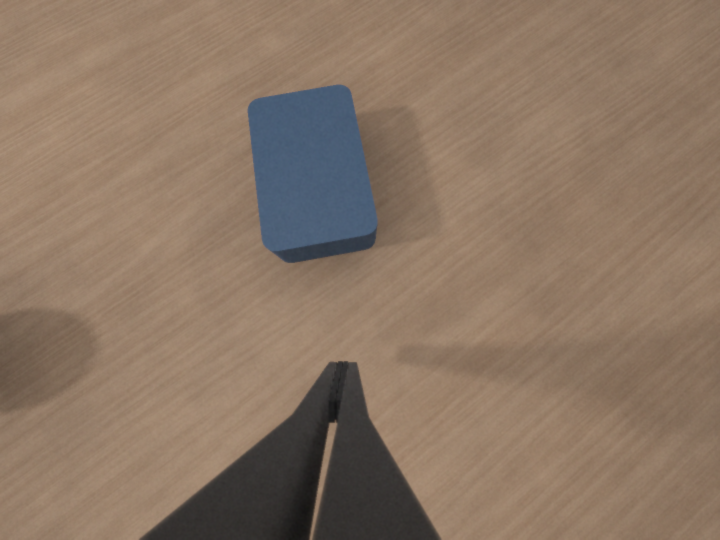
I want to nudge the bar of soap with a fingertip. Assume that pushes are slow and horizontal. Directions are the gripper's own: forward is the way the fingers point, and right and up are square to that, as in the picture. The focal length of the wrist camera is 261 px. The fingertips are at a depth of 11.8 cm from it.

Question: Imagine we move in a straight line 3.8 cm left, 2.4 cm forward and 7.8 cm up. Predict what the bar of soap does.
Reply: It slides, and turns clockwise by about 20° (seen from above).
